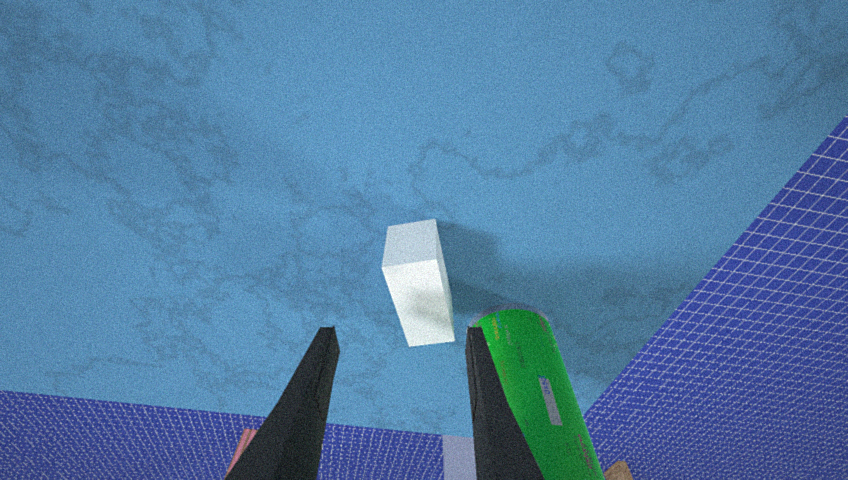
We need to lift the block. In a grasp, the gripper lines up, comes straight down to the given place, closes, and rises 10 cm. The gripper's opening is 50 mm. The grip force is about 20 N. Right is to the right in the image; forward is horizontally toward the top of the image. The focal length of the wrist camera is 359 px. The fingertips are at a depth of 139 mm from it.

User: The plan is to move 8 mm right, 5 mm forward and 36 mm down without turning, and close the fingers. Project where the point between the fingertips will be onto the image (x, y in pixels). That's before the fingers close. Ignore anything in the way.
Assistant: (423, 268)

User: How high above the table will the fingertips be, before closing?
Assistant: 26 mm

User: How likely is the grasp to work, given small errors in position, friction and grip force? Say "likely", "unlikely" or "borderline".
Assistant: likely

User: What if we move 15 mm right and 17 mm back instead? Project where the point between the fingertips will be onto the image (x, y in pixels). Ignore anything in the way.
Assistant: (438, 365)

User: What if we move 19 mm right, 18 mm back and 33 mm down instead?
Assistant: (446, 307)
